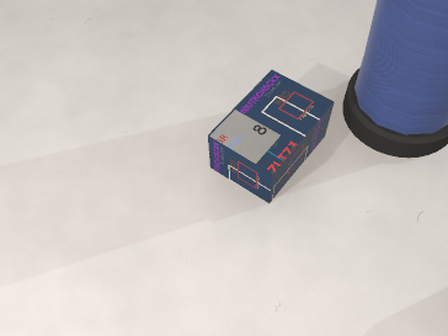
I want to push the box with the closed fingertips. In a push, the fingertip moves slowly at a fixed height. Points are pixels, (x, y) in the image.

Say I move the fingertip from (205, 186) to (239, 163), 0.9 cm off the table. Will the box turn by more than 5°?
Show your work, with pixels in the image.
In the image, it goes mostly right.
The center of mass is at (270, 135). Projected to the push's height, it's at (269, 144).
The push's line passes through the center of mass.
Pushing right, through the center of mass, slides it with almost no turn.
Answer: No.
